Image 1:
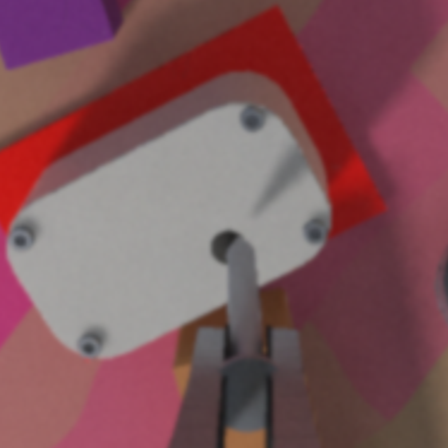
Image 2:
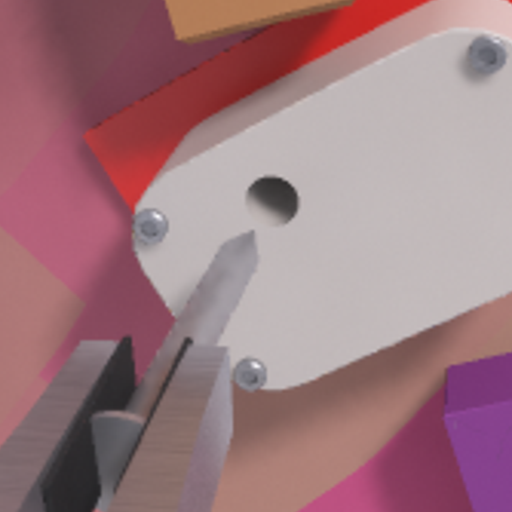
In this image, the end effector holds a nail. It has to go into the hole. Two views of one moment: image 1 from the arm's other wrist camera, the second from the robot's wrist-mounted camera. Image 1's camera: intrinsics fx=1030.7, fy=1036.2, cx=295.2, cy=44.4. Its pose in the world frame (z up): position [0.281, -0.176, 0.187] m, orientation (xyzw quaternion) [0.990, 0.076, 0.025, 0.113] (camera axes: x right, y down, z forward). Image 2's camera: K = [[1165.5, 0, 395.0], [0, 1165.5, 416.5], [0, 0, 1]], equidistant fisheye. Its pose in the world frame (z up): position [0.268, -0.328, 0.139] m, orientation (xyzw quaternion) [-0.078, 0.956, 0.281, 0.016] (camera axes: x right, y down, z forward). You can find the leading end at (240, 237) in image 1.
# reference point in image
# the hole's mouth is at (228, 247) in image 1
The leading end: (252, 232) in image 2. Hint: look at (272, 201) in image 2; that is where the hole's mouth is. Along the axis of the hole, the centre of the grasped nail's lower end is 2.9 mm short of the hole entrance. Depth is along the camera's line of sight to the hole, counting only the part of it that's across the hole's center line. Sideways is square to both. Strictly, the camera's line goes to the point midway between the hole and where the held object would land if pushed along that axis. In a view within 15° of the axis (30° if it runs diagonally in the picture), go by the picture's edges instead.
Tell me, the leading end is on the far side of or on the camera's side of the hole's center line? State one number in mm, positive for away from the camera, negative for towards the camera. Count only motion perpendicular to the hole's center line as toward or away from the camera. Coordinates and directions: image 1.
-4
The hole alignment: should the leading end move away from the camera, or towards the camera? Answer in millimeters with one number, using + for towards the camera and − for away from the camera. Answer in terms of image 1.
-4
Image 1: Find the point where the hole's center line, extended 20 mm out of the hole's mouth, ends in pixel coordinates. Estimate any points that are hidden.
(225, 292)
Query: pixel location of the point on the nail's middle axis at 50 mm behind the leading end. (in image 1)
(247, 369)
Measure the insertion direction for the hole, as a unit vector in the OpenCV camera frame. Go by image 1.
[-0.03, -0.23, 0.97]
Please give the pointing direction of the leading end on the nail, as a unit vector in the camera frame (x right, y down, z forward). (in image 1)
[-0.07, -0.23, 0.97]
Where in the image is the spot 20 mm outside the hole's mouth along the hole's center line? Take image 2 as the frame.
(244, 262)
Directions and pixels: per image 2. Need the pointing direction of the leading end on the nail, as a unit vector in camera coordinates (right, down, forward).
[0.12, -0.53, 0.84]
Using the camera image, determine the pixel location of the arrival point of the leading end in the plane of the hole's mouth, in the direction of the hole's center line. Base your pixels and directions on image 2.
(256, 224)
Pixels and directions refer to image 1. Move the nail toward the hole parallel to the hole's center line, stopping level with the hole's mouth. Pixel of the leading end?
(240, 231)
